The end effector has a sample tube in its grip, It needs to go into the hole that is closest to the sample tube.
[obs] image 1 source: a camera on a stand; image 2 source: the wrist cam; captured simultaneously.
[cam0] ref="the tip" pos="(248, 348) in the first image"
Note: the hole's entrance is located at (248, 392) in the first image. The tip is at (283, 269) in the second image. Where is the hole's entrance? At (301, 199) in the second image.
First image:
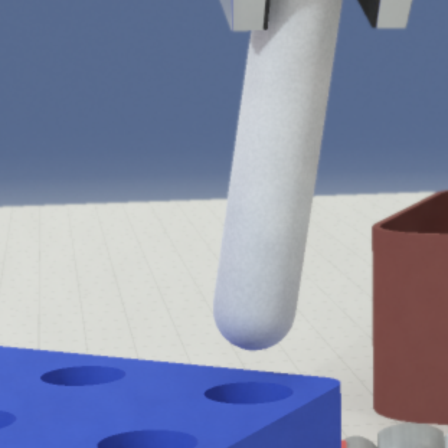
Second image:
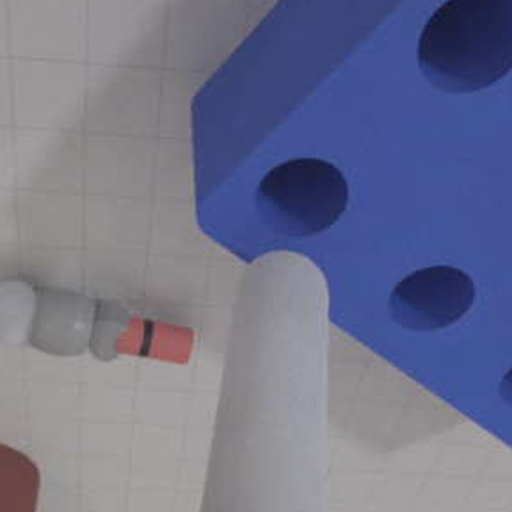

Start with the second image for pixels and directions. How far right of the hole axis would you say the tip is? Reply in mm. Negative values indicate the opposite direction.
-6.3
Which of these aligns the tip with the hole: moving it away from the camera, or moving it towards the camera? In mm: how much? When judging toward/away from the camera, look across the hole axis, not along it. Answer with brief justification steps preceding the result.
The second image: tip at (283, 269), hole at (301, 199)
The first image: tip at (248, 348), hole at (248, 392)
Let g be the gap along the axis, d the offset away from the second image's camera, and s the offset to the right in the second image
s ≈ -6.3 mm
In the second image it looks 13.2 mm out along the axis: 0.55 g + 0.83 d + 0.03 s = 13.2
In the first image it looks 9.6 mm out along the axis: 0.97 g + 0.22 d - 0.11 s = 9.6
Solving: g = 6.5 mm, d = 11.8 mm
=> Towards, 11.8 mm
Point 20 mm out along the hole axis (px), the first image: (246, 300)
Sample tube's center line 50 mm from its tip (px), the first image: (281, 124)
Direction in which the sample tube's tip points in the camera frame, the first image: [-0.15, 0.98, 0.11]
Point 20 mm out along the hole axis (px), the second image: (315, 258)
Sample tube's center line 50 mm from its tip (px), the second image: (266, 456)
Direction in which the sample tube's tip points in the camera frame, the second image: [0.18, -0.65, 0.74]
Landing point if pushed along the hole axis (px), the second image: (280, 250)
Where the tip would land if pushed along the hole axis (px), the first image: (249, 377)
